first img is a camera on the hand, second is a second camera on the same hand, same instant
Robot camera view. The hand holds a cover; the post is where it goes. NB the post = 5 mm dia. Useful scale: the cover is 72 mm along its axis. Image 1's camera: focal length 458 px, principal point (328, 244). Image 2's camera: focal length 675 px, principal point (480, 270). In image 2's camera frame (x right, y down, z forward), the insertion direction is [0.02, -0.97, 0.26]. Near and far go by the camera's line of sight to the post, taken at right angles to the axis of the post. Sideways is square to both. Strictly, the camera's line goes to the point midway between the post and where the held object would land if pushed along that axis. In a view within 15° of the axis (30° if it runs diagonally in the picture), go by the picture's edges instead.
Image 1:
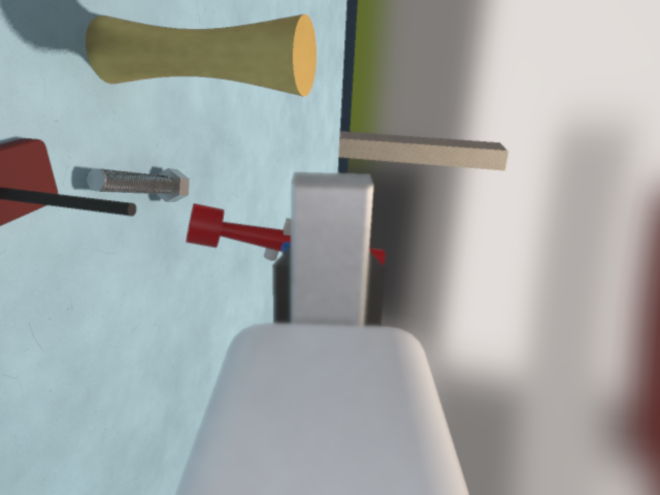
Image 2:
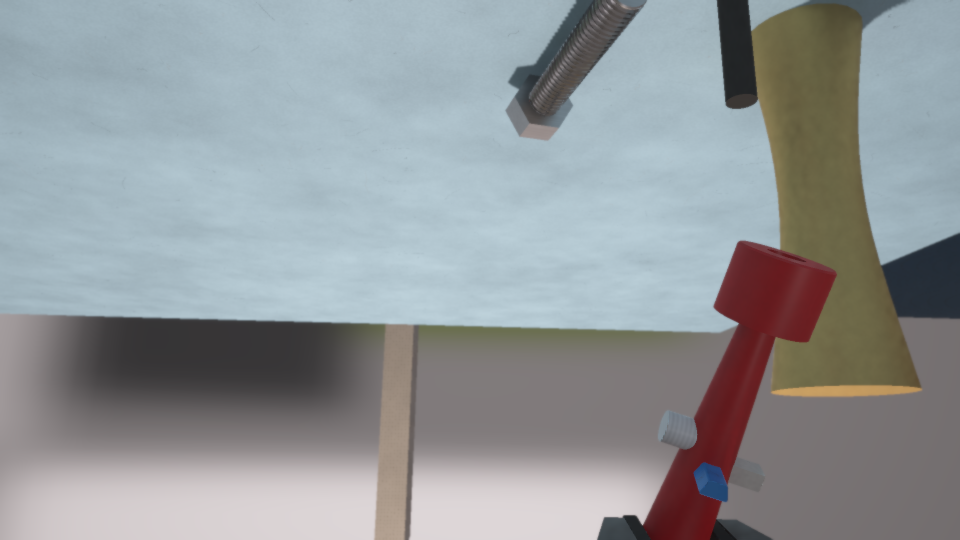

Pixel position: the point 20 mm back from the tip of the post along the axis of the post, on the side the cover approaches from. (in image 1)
(180, 215)
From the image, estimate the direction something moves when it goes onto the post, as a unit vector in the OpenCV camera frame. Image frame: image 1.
[-0.96, -0.13, 0.24]
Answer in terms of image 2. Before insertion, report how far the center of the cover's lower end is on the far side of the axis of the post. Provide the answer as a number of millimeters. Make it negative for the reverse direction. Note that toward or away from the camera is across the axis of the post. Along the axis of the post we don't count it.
-7.2
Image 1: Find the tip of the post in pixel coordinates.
(132, 209)
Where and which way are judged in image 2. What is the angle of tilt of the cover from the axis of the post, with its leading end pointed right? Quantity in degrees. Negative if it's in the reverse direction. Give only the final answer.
24.9
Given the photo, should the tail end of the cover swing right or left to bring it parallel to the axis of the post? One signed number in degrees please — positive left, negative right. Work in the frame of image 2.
-24.9
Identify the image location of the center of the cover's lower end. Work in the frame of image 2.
(786, 255)
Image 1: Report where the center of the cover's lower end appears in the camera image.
(189, 222)
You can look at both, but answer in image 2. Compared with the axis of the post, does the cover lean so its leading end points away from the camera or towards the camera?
towards
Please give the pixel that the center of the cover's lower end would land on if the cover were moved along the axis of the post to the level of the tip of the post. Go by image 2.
(768, 74)
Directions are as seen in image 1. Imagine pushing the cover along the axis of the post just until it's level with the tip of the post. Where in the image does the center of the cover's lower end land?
(116, 213)
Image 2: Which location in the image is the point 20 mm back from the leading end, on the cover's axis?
(736, 381)
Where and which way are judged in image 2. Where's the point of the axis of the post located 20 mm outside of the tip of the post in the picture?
(751, 216)
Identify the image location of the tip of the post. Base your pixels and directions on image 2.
(741, 101)
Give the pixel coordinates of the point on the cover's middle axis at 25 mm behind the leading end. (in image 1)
(261, 236)
